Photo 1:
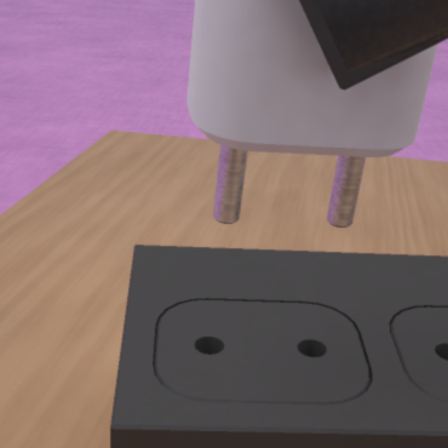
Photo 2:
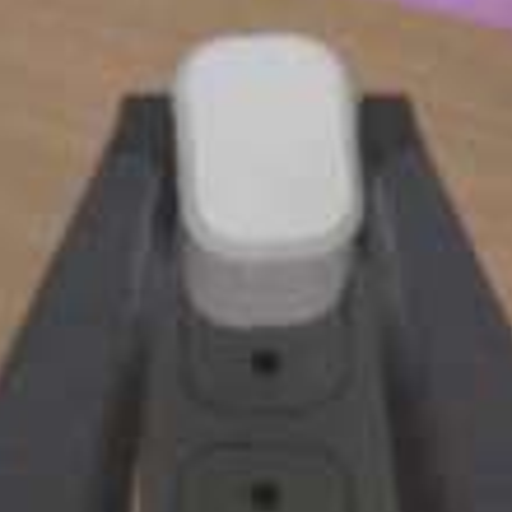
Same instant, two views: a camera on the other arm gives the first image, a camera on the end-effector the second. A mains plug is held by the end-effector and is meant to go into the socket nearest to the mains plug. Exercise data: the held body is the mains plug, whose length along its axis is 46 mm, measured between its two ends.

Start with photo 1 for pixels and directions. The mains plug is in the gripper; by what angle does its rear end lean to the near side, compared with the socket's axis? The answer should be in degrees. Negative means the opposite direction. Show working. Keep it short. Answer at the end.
If it were straight, the mains plug would be seen about 63° from end-on
It's seen about 65° from end-on
Its rear end leans 65 - 63 = 2° to the far side, so its leading end points to the near side
So: -2
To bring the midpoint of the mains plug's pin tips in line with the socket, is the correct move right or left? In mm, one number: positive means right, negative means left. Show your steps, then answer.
Leading end at [283, 221], socket at [260, 346]
Gap along the axis ≈ 27.2 mm
Pushed straight in, it lands at [268, 354]
Its miss has a component of 8.2 px right
Scale that way ≈ 5.48 px/mm
Offset = 8.2 / 5.48 = 1.5 mm
So: -1.5
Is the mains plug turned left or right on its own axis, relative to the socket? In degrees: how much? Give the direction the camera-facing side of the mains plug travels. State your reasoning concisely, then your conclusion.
Across its leading end, its midline runs from [213, 218] to [351, 223]
Matched to the socket, that would run from [212, 215] to [352, 226]
So it's rolled about 6° right
So: 6 degrees right
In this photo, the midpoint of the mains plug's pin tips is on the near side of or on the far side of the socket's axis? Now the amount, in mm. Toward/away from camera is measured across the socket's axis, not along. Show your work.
Photo 1: leading end at [283, 221], socket at [260, 346]
Photo 2: leading end at [255, 263], socket at [265, 315]
Let g be the gap along the axis, d the offset away from photo 1's camera, and s the offset to the right in photo 1
s ≈ 1.5 mm
In photo 1 it looks 20.7 mm out along the axis: 0.8 g + 0.59 d = 20.7
In photo 2 it looks -2.1 mm across the axis (right is positive): 0.99 d - 0.11 s = -2.1
Solving: g = 27.3 mm, d = -2.0 mm
So: 2.0 mm to the near side
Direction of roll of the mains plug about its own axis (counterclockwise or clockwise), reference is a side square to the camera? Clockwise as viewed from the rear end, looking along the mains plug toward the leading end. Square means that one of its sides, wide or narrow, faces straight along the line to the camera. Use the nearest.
counterclockwise
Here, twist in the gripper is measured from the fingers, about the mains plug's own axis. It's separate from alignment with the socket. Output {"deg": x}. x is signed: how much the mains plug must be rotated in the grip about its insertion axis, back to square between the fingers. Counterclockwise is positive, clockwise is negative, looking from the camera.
{"deg": -5}
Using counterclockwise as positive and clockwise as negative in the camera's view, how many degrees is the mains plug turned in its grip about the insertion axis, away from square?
+5°
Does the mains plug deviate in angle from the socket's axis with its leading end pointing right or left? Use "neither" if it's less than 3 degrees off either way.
neither
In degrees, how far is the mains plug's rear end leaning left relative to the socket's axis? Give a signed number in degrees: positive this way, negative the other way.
-2
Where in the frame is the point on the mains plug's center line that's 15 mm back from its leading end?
[296, 134]
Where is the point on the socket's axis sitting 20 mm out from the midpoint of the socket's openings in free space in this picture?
[270, 252]
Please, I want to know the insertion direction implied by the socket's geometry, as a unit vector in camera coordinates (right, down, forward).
[-0.06, 0.85, 0.53]
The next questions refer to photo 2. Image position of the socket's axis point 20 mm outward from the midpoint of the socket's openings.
[267, 274]
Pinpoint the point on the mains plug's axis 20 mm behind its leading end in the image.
[260, 216]
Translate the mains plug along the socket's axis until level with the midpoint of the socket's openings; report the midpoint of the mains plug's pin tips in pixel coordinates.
[254, 320]
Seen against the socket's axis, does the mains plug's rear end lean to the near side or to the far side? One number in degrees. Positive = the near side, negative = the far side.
3
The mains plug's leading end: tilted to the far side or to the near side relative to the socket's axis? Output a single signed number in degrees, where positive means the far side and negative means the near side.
3
